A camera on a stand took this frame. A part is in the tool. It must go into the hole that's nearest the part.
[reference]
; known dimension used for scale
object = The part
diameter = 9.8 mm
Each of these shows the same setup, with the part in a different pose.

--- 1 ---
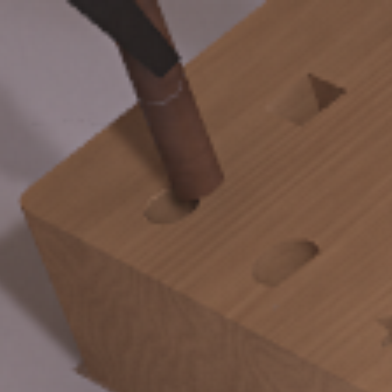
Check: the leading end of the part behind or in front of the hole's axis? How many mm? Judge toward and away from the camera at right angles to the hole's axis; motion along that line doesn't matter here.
behind, 1.1 mm
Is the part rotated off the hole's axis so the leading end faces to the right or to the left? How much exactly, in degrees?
right, 1°
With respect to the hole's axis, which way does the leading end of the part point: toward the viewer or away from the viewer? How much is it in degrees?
toward, 5°

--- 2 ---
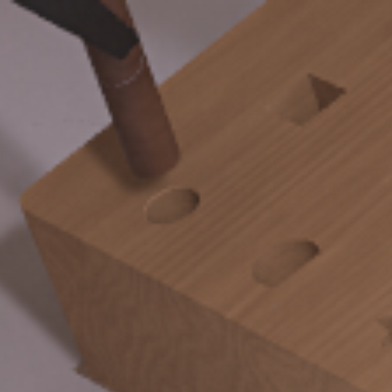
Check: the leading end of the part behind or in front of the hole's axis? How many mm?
0.0 mm
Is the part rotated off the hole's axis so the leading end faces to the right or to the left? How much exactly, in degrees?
0°
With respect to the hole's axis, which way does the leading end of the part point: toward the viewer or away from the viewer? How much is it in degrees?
0°

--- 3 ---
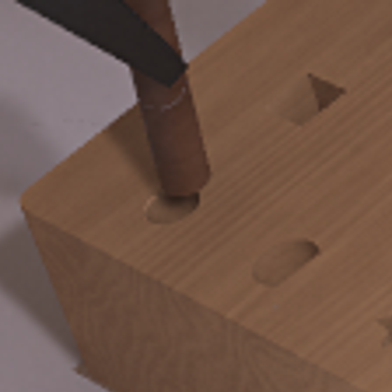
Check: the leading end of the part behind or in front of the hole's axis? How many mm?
in front, 0.8 mm
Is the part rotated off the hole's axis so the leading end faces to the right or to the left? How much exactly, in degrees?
left, 4°
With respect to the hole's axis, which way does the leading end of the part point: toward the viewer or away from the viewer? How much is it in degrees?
away, 6°

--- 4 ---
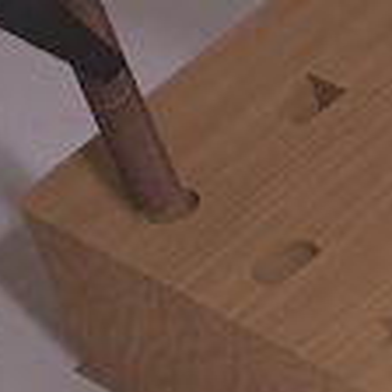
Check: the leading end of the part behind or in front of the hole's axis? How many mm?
in front, 0.8 mm
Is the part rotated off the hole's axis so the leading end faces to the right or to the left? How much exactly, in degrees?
right, 3°
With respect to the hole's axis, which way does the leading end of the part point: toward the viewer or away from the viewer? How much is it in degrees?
toward, 15°
